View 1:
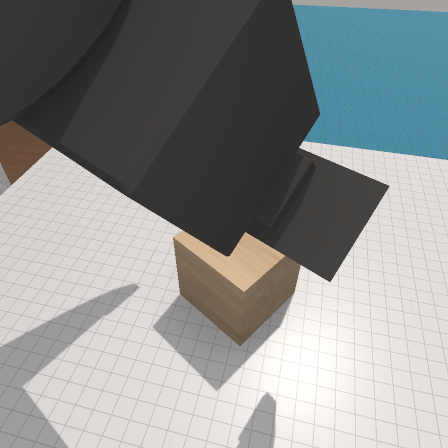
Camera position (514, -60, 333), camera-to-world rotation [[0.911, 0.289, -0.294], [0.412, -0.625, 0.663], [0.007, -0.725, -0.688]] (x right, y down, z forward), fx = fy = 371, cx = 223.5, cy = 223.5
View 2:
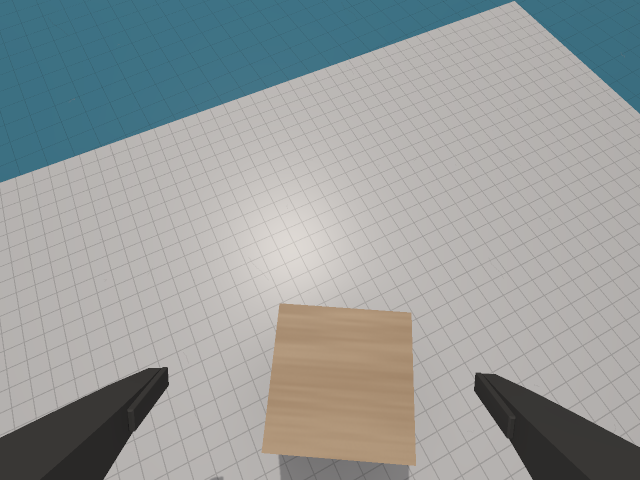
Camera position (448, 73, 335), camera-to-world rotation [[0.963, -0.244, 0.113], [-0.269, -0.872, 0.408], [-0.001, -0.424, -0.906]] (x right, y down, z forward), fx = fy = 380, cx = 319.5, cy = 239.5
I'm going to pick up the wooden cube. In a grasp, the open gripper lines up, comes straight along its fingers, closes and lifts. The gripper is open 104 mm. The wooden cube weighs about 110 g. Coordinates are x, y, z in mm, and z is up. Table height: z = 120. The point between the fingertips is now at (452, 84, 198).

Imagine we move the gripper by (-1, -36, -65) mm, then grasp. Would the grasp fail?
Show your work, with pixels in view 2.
Open fingertips: (226, 470) and (454, 475)
Their height above the table: 13 mm
Way in: clear.
Between the pads: nothing. They close 6 mm to the side of it.
Answer: Yes

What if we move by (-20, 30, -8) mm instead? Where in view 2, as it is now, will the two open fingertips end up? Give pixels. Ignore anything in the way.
(116, 314) and (385, 318)

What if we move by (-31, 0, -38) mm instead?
(127, 405) and (372, 410)

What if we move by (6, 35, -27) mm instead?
(195, 298) and (429, 301)

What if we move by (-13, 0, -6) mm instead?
(137, 387) and (434, 393)

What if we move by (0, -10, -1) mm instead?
(173, 406) and (485, 412)

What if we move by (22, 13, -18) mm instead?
(236, 333) and (494, 337)

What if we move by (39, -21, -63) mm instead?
(301, 410) and (518, 414)
